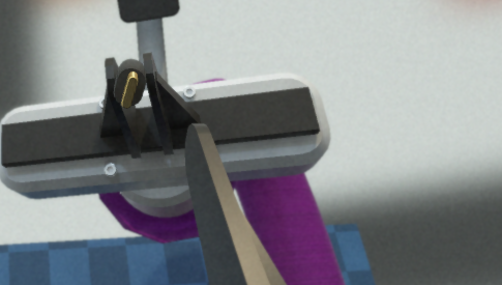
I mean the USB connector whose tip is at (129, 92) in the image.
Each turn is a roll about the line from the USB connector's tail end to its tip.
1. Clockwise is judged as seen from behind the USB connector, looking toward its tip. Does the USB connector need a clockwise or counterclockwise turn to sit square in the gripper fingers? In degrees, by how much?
24.4° clockwise

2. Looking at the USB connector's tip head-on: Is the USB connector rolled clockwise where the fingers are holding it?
Yes

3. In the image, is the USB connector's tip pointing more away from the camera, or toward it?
Toward
